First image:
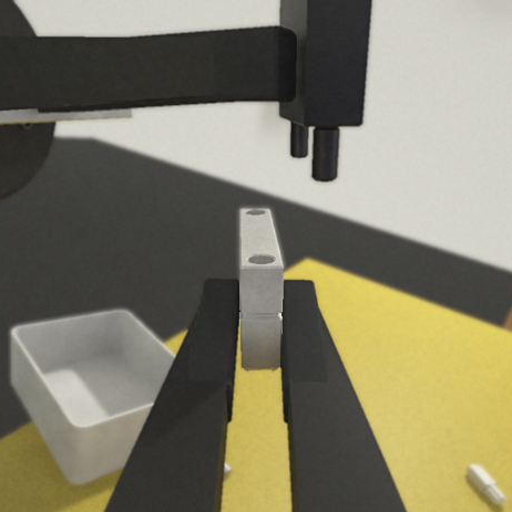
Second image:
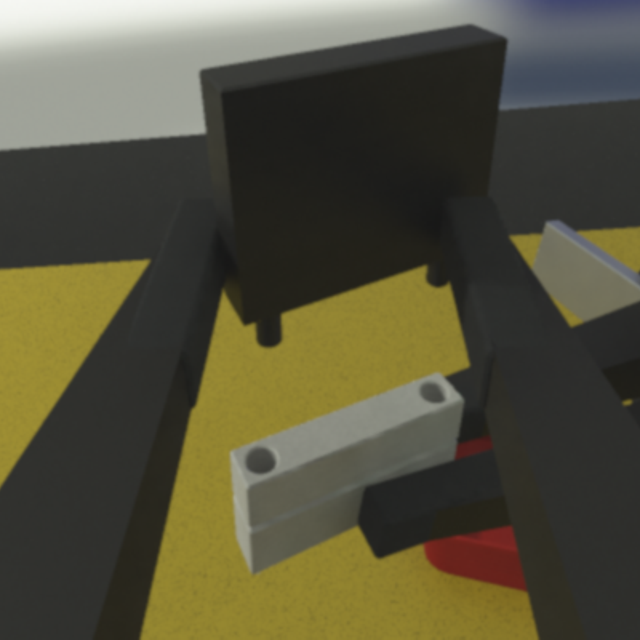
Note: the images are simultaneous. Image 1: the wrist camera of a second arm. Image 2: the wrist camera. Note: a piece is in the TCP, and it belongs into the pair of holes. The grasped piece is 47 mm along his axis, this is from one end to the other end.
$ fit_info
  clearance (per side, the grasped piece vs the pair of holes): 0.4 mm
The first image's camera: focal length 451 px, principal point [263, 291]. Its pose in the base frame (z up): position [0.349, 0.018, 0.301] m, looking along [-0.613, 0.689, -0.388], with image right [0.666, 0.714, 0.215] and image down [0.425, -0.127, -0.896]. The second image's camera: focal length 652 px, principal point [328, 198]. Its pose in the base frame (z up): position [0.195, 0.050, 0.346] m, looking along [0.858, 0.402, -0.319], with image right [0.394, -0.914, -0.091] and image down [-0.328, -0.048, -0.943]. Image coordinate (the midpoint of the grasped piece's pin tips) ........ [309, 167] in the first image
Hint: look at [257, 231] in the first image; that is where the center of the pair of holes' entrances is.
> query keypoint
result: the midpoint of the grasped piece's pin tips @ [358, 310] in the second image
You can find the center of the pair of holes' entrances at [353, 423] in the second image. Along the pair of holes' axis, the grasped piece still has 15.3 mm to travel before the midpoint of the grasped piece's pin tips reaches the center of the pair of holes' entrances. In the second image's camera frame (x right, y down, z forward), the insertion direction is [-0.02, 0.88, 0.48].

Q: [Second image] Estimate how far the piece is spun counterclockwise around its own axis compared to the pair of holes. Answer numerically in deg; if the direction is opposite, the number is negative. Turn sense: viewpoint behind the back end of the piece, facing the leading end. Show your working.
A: Across its leading end, its midline runs from [257, 345] to [446, 279]
Matched to the pair of holes, that would run from [257, 345] to [446, 279]
So it's rolled about 0°
Final answer: 0

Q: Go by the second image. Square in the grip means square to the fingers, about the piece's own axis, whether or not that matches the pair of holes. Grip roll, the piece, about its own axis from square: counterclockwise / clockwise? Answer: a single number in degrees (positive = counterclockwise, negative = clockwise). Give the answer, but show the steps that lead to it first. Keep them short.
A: Across its leading end, its midline runs from [257, 345] to [446, 279]
Square in the fingers, that would run from [250, 310] to [466, 310]
So it's rolled about 28° counterclockwise
Final answer: 28

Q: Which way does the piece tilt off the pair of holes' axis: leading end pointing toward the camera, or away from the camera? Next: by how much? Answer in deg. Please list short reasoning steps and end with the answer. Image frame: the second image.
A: If it were straight, the piece would be seen about 52° from end-on
It's seen about 50° from end-on
Its back end leans 52 - 50 = 2° toward the camera, so its leading end points away from the camera
Final answer: away, 2°

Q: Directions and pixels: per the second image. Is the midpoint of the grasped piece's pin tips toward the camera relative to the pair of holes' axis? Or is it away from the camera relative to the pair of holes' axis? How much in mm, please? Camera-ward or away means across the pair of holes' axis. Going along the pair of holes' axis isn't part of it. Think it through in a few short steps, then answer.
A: The second image: leading end at [358, 310], pair of holes at [353, 423]
The first image: leading end at [309, 167], pair of holes at [257, 231]
Let g be the gap along the axis, d the offset away from the second image's camera, and s the offset to the right in the second image
s ≈ -0.2 mm
In the second image it looks 18.9 mm out along the axis: 0.67 g + 0.74 d = 18.9
In the first image it looks 12.9 mm out along the axis: 0.95 g - 0.15 d - 0.26 s = 12.9
Solving: g = 15.4 mm, d = 11.6 mm
Final answer: away, 11.6 mm
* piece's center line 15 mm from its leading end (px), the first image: [312, 84]
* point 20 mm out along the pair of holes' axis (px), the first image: [258, 138]
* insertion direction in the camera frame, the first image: [-0.01, 0.91, 0.42]
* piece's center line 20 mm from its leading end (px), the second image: [359, 214]
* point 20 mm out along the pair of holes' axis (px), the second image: [358, 333]
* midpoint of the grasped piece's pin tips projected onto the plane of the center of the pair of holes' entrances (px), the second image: [354, 374]
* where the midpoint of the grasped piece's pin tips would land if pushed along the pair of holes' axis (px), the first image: [305, 240]

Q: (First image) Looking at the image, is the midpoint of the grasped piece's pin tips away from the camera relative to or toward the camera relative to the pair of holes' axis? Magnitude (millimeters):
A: toward, 5.0 mm

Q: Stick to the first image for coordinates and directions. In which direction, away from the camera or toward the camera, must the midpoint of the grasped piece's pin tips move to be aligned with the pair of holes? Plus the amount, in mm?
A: away, 5.0 mm
